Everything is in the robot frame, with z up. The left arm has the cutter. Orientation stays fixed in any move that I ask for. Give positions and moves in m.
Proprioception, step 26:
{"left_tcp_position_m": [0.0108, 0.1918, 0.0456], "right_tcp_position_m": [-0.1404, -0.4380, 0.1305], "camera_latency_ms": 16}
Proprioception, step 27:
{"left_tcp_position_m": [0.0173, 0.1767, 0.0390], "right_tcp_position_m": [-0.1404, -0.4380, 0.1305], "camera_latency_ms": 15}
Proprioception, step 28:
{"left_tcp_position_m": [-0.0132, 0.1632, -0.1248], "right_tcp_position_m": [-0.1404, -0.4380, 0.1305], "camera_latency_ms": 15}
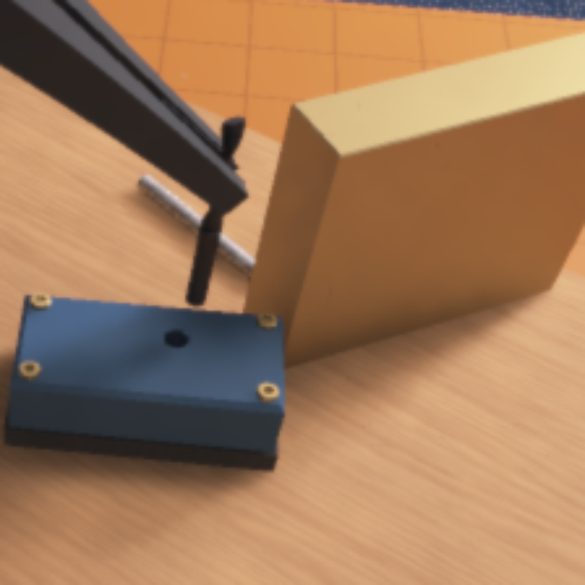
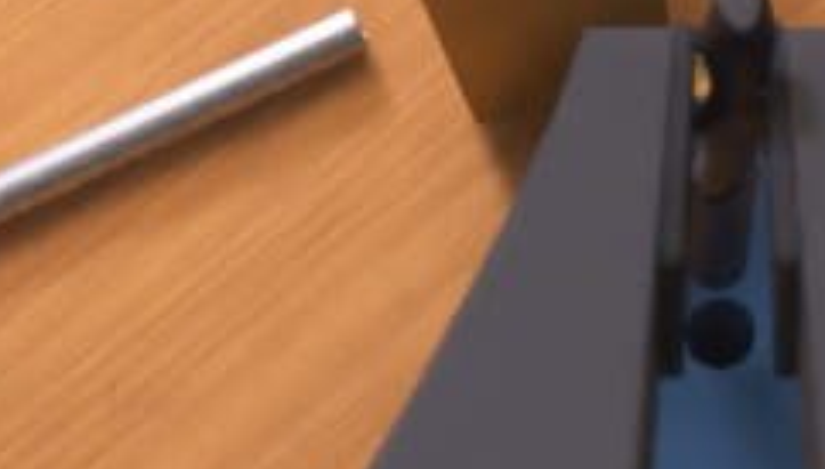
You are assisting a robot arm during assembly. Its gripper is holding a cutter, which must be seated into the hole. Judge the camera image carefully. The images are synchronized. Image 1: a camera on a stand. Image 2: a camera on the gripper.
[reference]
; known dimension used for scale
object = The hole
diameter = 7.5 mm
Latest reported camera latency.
15 ms

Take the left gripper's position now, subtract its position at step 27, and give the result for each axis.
[-0.0305, -0.0135, -0.1638]

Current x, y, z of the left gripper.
[-0.0132, 0.1632, -0.1248]
